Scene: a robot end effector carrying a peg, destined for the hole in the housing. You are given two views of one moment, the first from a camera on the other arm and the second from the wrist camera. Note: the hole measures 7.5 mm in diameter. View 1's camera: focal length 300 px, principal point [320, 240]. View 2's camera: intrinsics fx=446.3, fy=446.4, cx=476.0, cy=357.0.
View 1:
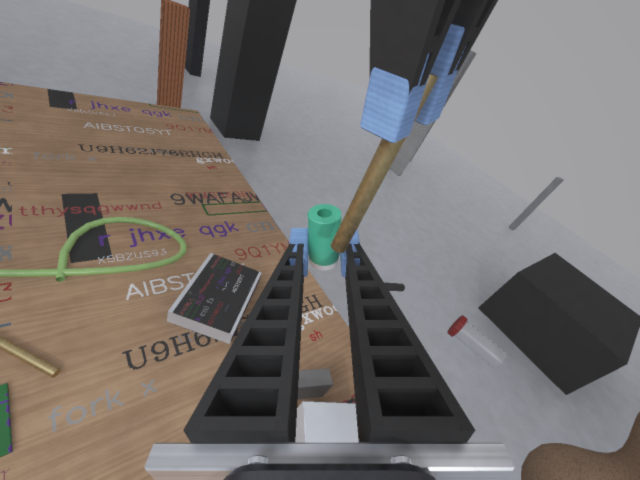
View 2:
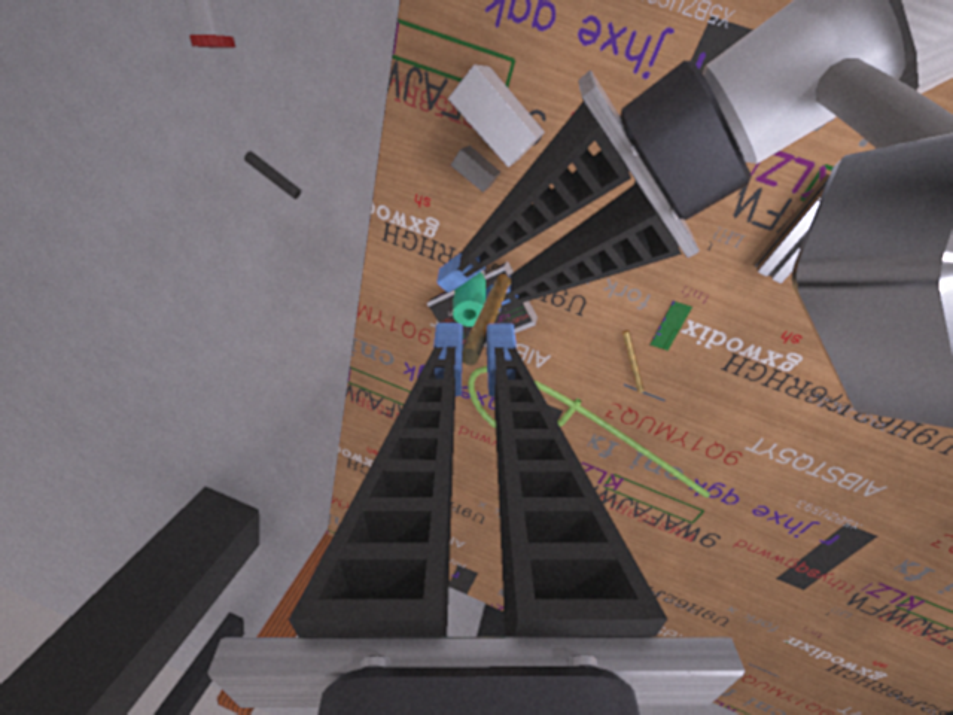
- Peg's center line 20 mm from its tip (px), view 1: [357, 210]
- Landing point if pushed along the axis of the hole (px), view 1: [338, 249]
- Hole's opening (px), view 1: [324, 213]

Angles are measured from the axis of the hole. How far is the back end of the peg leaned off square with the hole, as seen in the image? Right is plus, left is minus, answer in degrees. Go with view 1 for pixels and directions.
18.8°

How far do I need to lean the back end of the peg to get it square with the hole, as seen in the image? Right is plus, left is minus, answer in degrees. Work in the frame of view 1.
-18.8°
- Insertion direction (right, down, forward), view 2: [0.00, -0.72, 0.69]

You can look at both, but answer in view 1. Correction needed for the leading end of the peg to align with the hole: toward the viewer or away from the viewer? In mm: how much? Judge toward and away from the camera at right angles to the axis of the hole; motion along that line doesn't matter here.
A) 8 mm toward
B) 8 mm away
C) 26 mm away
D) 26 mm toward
C

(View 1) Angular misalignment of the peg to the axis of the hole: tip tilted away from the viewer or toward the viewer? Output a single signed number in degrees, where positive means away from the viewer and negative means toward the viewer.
-1.0
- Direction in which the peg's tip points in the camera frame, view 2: [0.22, -0.52, 0.83]
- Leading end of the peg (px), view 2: [503, 280]
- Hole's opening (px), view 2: [469, 314]
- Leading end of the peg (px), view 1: [338, 247]
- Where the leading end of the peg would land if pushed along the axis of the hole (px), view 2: [503, 279]
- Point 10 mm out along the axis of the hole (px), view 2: [469, 327]
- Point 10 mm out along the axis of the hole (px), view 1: [324, 195]

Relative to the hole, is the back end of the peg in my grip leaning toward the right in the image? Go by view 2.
No

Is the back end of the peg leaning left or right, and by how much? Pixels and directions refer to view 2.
Left, 12.1°
